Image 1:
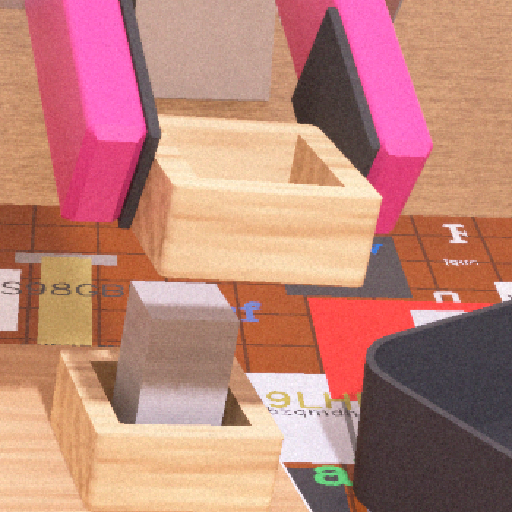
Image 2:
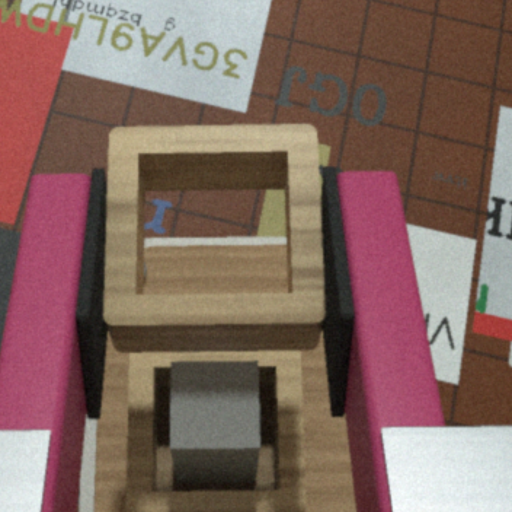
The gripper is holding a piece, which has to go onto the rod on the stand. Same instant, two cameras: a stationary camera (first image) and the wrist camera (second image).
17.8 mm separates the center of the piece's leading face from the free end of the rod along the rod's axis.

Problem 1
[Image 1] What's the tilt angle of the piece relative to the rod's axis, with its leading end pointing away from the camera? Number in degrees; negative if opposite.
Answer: -0.3
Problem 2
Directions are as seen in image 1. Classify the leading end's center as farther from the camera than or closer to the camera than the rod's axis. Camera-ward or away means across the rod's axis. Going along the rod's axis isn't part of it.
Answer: Closer
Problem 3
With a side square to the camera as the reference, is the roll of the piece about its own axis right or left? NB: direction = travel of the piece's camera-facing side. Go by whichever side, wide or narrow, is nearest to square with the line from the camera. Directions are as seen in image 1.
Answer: Right
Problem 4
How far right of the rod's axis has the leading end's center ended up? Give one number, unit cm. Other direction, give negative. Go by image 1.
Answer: 0.56
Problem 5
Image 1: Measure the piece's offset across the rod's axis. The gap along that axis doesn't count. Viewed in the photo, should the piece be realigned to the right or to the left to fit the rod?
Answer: Left
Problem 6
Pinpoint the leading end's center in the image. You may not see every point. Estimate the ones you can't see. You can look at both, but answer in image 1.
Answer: x=233, y=240
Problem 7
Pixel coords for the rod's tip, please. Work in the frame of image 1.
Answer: x=184, y=300
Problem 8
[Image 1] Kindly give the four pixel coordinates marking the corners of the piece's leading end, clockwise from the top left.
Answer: x=110, y=195, x=299, y=207, x=366, y=288, x=159, y=278
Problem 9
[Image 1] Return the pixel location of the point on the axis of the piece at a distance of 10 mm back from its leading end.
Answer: x=246, y=175
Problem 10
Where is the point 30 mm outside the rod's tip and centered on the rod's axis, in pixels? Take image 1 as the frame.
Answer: x=215, y=117
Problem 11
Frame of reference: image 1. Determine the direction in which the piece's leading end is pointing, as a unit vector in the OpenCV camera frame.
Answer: [-0.15, 0.90, 0.41]
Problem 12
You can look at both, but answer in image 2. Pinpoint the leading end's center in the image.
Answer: x=215, y=255
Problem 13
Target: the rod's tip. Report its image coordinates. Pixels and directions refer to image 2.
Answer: x=214, y=404
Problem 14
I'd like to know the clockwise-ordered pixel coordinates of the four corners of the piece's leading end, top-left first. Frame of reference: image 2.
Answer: x=118, y=166, x=311, y=163, x=319, y=350, x=112, y=353
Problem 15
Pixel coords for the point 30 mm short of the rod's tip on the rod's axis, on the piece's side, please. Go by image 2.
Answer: x=213, y=348
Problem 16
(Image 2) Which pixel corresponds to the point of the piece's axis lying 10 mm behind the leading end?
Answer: x=214, y=229
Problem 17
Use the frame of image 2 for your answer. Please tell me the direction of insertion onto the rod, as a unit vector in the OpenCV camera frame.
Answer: [0.01, 0.39, 0.92]
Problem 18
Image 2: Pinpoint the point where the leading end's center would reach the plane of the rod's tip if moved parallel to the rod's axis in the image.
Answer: x=216, y=295
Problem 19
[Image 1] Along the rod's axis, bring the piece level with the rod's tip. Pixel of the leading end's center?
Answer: x=213, y=352
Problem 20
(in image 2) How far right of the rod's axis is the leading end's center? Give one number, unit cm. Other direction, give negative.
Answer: 0.06
